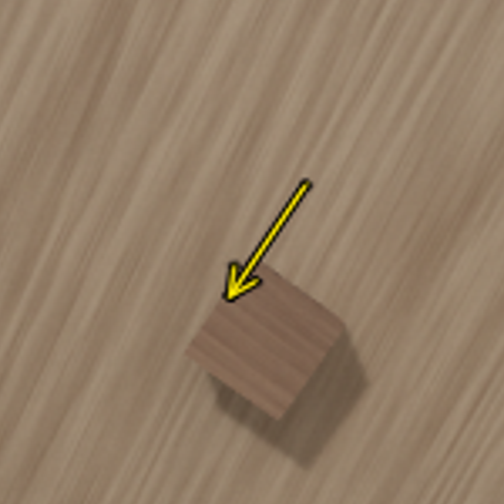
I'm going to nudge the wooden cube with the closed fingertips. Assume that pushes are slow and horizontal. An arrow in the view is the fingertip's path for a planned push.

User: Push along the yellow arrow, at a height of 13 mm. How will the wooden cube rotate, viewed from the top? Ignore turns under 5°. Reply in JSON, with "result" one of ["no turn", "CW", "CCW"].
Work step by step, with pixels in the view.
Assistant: The push goes from [306, 184] to [230, 295].
In the view, it goes mostly down.
The center of mass is at [267, 336].
The push's line passes left of the center of mass.
Pushing down, left of the center of mass, turns it counterclockwise.
Answer: {"result": "CCW"}
